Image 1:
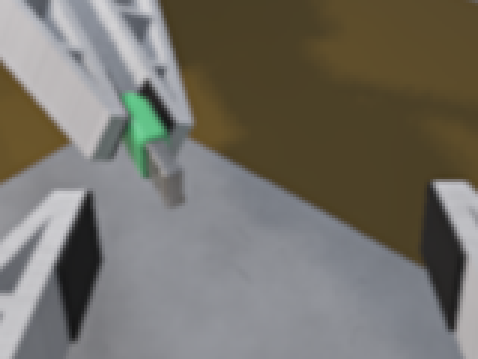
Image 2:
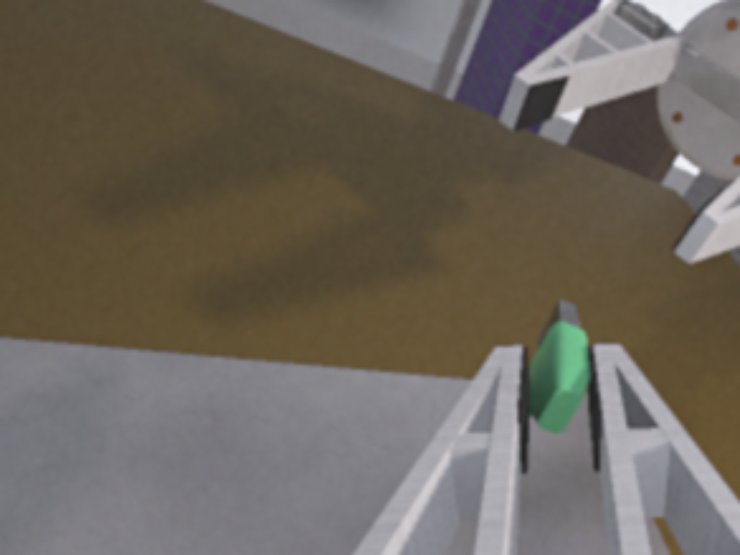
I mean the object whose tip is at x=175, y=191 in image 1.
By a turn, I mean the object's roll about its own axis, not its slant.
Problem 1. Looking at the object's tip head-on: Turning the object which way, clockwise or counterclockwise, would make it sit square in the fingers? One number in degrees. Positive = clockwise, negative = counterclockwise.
27.6

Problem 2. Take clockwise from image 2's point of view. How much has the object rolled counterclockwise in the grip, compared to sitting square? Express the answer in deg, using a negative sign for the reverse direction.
-27.6

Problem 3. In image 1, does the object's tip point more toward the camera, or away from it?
Toward
